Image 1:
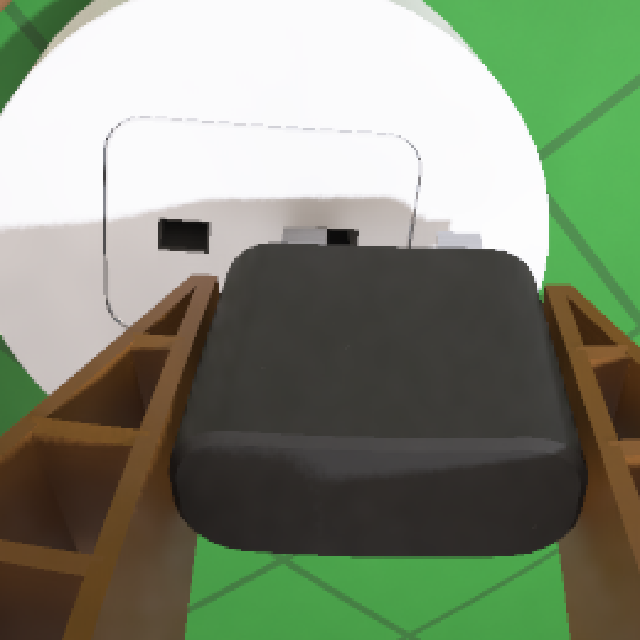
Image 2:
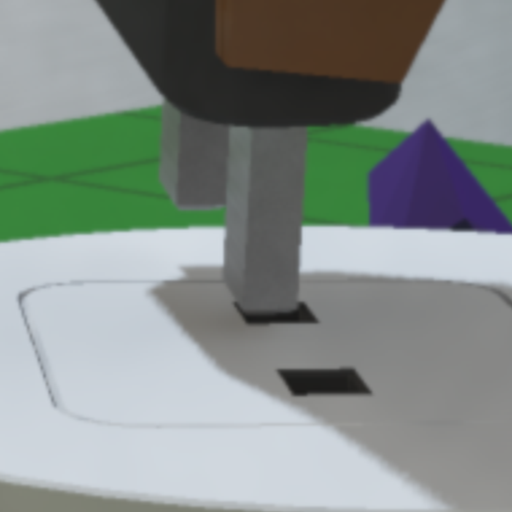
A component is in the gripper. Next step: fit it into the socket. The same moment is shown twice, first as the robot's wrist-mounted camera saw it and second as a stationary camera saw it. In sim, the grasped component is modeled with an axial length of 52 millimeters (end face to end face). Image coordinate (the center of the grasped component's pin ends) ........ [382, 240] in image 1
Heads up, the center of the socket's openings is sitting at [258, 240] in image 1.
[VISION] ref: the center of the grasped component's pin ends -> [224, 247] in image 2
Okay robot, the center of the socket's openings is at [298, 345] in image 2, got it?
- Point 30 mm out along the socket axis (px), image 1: [265, 366]
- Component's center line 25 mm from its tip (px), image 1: [380, 342]
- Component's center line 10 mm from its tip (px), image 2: [230, 119]
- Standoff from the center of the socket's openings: 3.6 mm
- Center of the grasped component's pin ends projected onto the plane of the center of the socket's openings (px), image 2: [223, 294]
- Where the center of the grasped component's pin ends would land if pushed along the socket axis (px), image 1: [378, 228]
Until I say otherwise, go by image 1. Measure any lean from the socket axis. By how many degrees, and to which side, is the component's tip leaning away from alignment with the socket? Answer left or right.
9 degrees, right
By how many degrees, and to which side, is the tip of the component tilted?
9° to the right
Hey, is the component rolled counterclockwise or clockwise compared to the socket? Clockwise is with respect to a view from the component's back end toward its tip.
Counterclockwise
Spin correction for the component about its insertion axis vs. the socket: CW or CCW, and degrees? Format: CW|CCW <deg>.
CW 6
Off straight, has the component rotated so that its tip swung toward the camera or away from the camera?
Away from the camera
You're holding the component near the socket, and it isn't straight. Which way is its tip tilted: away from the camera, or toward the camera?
away
